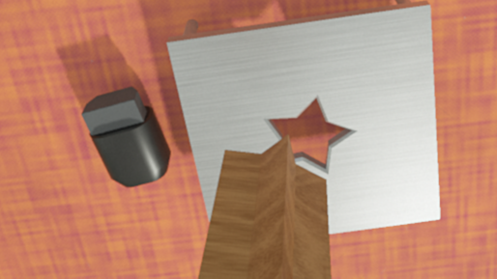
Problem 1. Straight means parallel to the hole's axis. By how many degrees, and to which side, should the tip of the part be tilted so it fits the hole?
5° to the left
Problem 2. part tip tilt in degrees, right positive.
5
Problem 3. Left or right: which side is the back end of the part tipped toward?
Left
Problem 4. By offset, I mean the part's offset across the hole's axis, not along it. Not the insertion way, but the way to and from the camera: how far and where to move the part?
19.1 mm farther from the camera
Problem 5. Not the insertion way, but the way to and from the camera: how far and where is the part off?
19.1 mm too close to the camera
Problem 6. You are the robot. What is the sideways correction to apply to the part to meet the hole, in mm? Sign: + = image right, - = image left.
+13.6 mm
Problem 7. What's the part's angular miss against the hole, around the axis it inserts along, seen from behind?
8 degrees clockwise
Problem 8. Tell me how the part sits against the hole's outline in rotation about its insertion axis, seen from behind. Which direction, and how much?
Clockwise, 8 degrees
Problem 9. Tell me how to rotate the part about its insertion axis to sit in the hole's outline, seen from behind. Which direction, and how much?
Counterclockwise, 8 degrees
